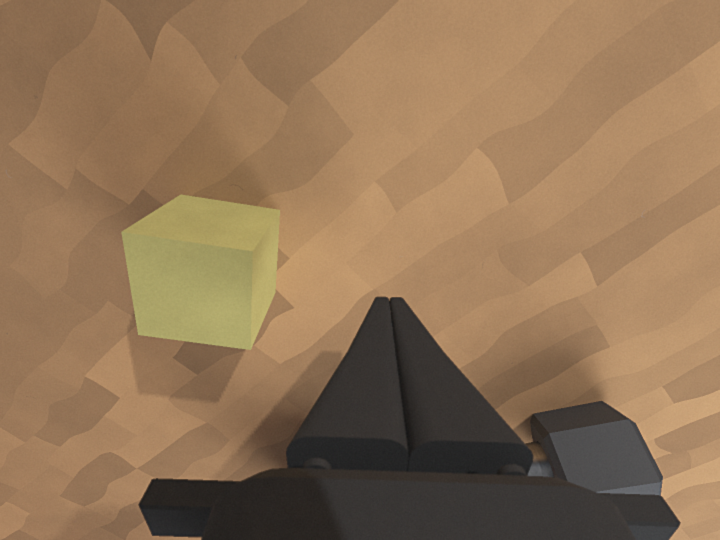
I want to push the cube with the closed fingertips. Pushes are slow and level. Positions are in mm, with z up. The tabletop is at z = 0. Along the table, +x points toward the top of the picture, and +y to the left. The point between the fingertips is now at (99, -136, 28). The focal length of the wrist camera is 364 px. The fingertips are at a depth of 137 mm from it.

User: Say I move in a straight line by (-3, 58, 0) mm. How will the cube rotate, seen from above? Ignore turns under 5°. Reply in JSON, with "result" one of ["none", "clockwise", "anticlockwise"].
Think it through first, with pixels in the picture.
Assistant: The push goes from (387, 313) to (235, 318).
In the picture, it goes mostly left.
The center of mass is at (213, 268). Projected to the push's height, it's at (205, 278).
The push's line passes below the center of mass.
Pushing left, below the center of mass, turns it clockwise.
Answer: {"result": "clockwise"}

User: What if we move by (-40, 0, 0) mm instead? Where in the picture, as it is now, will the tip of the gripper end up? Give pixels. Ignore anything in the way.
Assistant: (384, 391)

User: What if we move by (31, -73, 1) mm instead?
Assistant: (612, 238)
